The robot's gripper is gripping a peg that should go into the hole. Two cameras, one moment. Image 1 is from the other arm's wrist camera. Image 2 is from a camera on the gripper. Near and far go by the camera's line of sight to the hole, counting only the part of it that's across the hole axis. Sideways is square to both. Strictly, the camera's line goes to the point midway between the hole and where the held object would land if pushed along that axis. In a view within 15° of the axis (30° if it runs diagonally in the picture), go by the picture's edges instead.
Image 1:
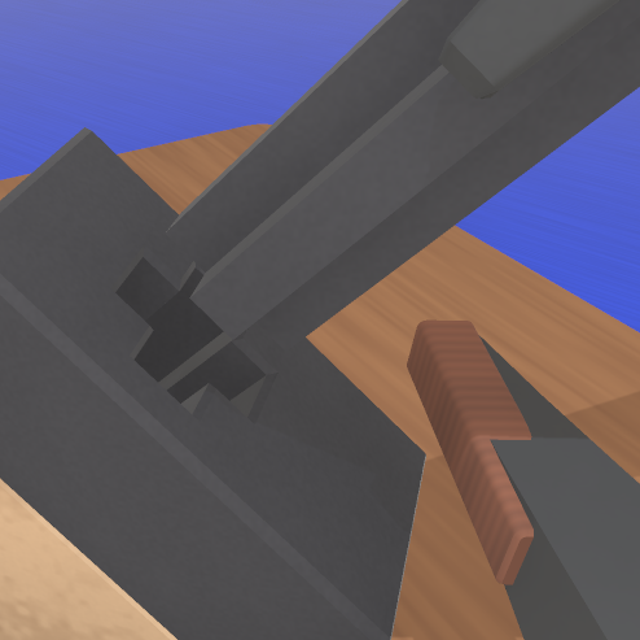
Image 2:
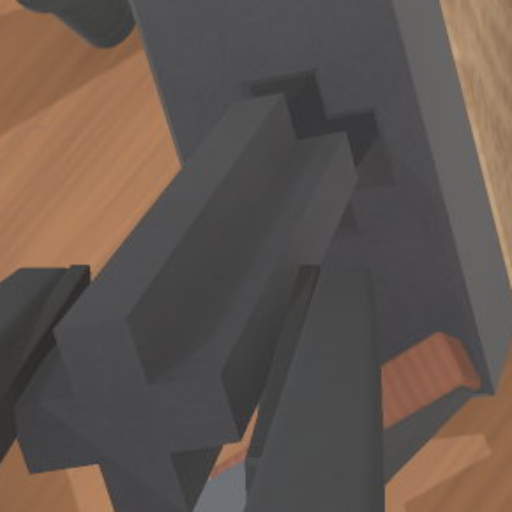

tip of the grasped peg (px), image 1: [232, 280]
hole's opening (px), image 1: [198, 332]
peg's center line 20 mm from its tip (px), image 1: [364, 168]
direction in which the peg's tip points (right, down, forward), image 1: [-0.60, 0.56, 0.57]
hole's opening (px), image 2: [302, 159]
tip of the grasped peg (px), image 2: [278, 168]
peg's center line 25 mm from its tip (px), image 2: [229, 249]
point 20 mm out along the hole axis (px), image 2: [254, 220]
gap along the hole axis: 8.8 mm
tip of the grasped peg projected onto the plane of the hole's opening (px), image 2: [298, 144]
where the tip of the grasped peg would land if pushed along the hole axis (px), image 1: [185, 319]
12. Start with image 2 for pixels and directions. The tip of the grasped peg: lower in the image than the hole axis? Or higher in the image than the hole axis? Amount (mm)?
2.2 mm higher
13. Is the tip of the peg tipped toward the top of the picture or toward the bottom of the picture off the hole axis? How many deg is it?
1.0° down
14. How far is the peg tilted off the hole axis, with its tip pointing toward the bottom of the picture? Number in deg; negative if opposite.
1.0
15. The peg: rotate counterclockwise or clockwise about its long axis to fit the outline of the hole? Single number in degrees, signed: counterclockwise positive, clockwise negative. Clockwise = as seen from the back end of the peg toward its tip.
0.8
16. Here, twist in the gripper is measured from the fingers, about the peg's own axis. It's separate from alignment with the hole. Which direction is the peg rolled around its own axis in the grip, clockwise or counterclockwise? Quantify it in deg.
12.8° counterclockwise
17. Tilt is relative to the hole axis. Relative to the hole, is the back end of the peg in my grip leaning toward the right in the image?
Yes
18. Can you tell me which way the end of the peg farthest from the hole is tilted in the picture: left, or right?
Right
